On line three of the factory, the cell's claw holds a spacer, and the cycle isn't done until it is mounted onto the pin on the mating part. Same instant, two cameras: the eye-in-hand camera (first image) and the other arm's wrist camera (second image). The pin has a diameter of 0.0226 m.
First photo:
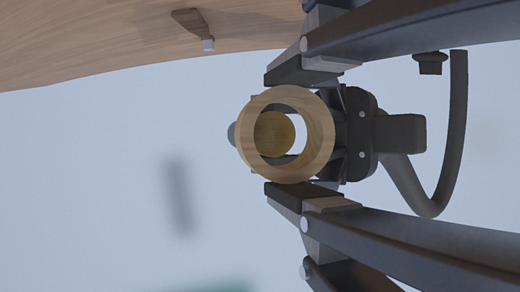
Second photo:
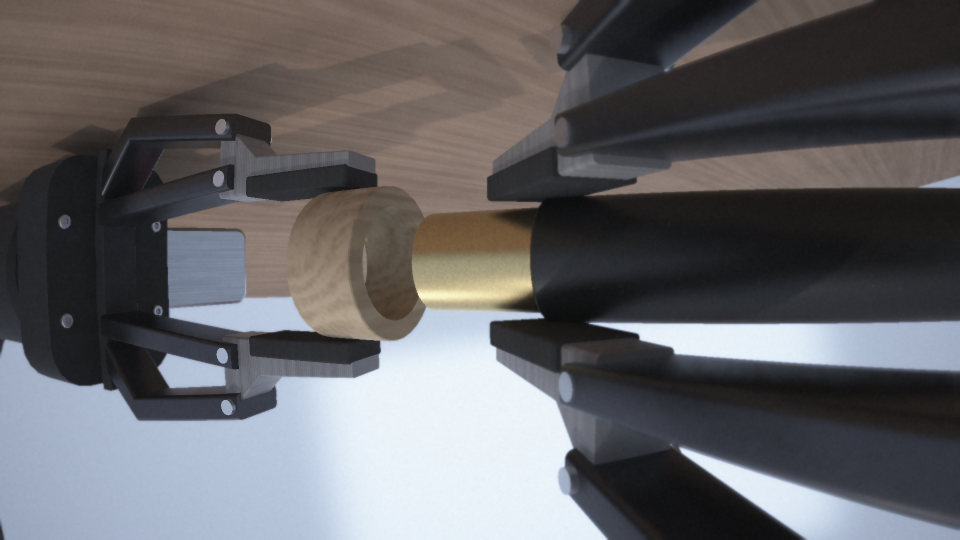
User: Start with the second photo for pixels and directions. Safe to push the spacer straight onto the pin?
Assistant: Yes. It's lined up and straight, so slide it straight on.
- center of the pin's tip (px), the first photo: (273, 134)
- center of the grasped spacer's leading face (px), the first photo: (277, 134)
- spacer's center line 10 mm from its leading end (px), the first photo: (283, 134)
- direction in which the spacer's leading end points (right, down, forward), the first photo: [-0.19, -0.04, 0.98]
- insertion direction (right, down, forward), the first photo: [-0.18, -0.04, 0.98]
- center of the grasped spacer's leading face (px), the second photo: (396, 263)
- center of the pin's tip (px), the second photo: (437, 262)
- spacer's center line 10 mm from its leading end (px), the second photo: (363, 264)
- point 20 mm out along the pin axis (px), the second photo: (367, 263)
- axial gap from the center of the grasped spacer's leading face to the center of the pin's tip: 12.1 mm
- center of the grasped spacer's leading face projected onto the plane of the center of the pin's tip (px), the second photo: (439, 262)
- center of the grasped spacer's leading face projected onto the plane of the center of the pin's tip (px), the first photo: (271, 134)
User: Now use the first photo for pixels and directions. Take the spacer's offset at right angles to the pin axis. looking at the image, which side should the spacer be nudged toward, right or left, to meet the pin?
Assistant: right
